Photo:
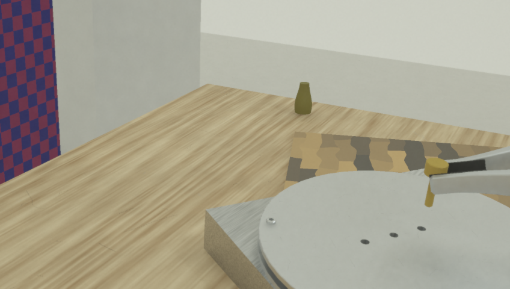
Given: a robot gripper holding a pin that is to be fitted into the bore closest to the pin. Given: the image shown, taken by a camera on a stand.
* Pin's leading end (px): (428, 205)
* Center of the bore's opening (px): (421, 228)
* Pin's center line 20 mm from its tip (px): (433, 179)
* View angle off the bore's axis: 60.6°
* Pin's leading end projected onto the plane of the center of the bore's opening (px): (423, 228)
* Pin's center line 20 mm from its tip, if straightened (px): (433, 179)
